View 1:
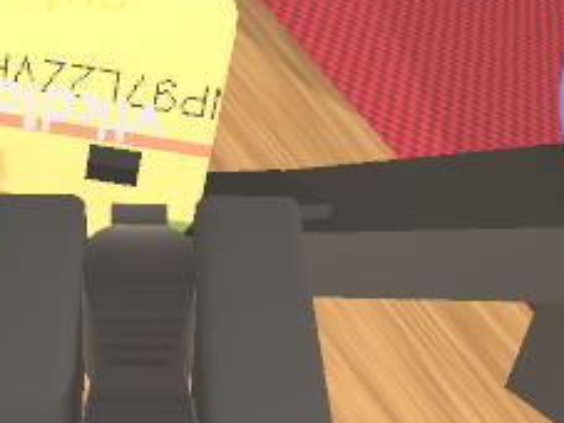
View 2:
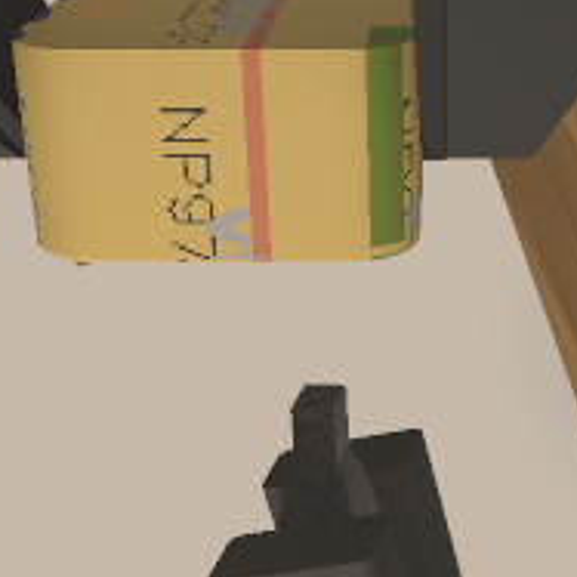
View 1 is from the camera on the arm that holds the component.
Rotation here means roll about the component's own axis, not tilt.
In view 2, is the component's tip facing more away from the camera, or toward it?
Toward
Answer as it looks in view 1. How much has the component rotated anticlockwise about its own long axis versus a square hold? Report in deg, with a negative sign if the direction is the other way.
0
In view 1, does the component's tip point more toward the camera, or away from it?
Away
